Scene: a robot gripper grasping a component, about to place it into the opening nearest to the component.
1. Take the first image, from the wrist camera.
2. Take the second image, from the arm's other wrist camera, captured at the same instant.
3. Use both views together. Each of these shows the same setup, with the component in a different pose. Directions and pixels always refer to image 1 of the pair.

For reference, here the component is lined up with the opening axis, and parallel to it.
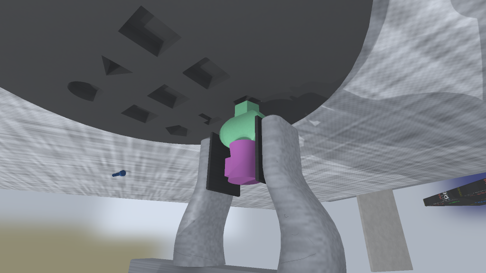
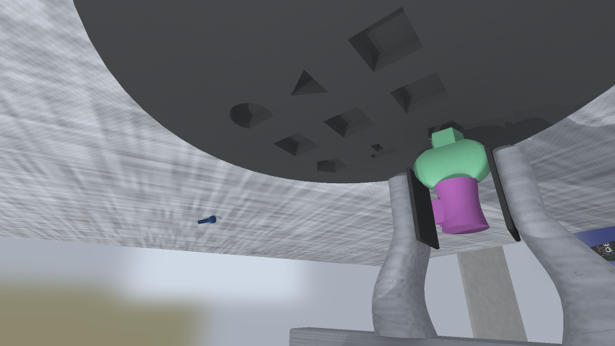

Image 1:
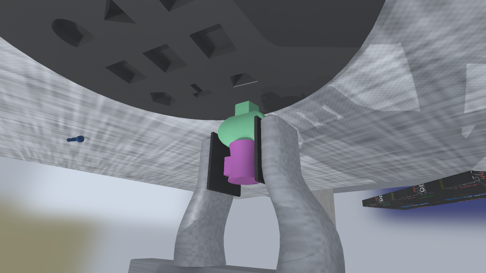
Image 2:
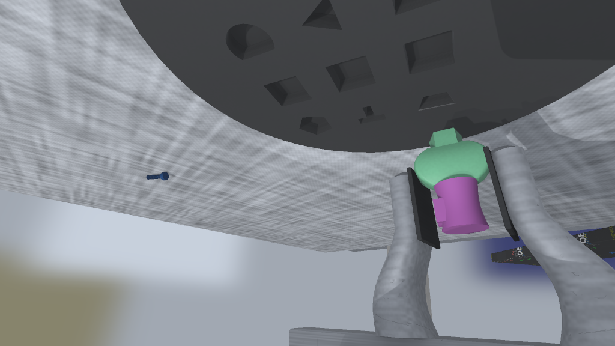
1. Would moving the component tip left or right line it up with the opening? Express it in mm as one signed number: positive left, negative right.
2.5
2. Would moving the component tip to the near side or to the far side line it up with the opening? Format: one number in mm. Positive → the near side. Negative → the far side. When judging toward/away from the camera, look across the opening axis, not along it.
1.9
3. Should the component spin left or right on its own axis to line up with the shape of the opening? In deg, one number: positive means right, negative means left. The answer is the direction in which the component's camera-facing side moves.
1.6
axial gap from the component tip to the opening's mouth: 11.3 mm

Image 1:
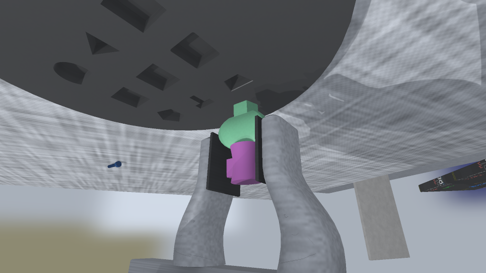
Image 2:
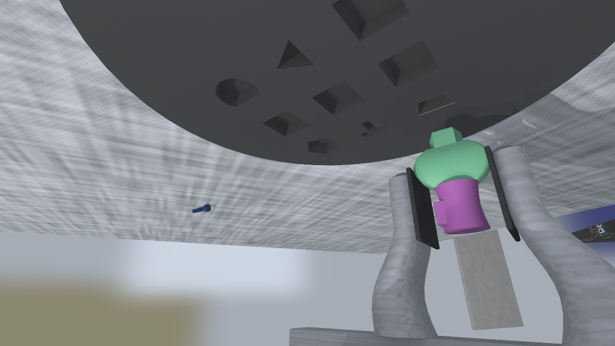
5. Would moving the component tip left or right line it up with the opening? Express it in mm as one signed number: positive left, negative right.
3.0
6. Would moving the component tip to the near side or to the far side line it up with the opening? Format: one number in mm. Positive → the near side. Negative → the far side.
3.4
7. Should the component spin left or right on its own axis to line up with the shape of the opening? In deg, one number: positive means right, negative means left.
-5.5
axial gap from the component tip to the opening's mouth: 8.6 mm

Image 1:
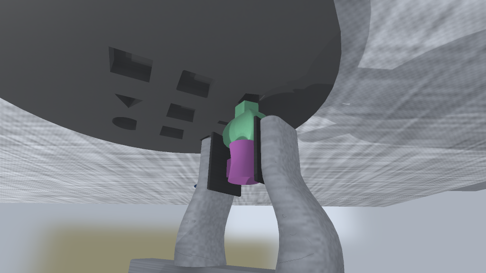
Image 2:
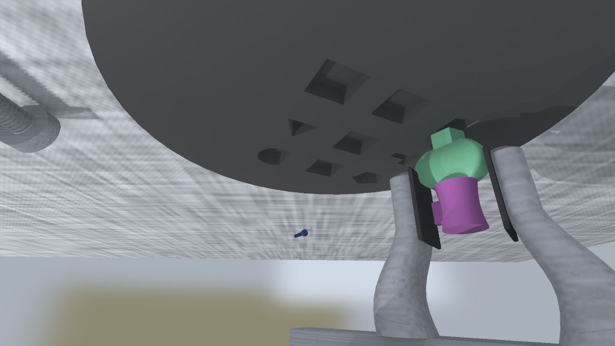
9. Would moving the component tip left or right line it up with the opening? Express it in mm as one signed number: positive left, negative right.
-1.7
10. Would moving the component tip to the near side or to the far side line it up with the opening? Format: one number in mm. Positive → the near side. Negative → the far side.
3.4
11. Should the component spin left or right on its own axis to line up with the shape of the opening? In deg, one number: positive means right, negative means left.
-11.9
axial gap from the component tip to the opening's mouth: 0.1 mm
